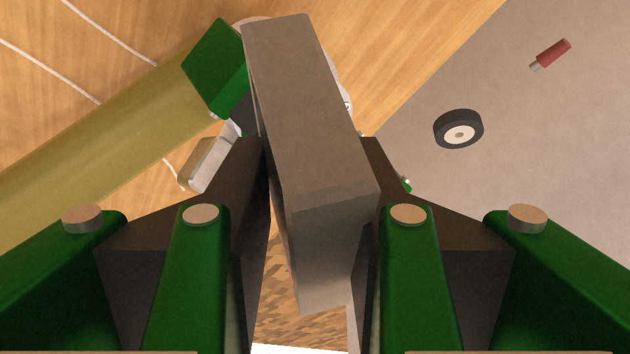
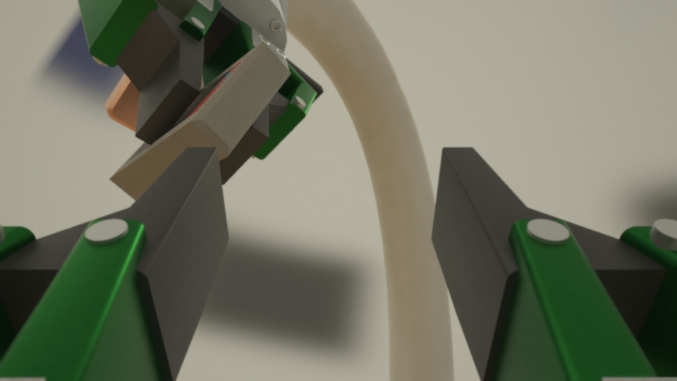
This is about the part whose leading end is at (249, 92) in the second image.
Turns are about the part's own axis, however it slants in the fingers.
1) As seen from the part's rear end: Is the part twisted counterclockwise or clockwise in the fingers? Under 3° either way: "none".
Counterclockwise

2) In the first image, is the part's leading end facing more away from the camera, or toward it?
Away

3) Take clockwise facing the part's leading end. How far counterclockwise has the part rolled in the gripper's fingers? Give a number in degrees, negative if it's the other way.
-15
